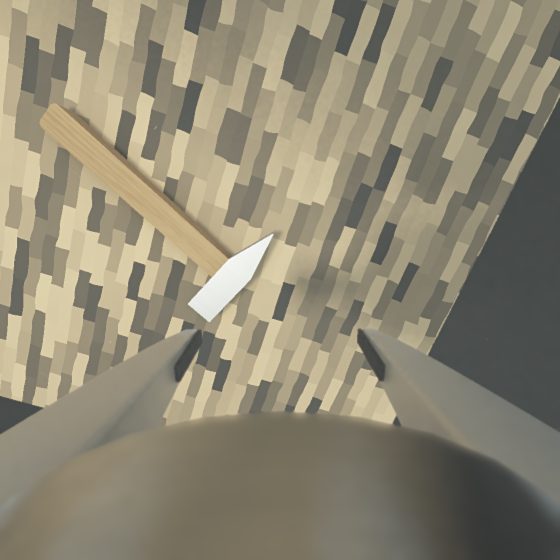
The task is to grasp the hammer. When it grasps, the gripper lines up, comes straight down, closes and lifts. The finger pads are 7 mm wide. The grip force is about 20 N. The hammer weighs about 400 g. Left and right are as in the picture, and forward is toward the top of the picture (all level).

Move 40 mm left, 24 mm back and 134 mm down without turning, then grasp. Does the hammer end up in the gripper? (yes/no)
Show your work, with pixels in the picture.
Open fingertips: (197, 296) and (272, 295)
Their height above the table: 14 mm
Way in: a finger hits the hammer at (193, 302).
Answer: no

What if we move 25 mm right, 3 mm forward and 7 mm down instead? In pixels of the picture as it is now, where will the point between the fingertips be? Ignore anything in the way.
(333, 322)

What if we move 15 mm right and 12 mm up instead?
(317, 348)
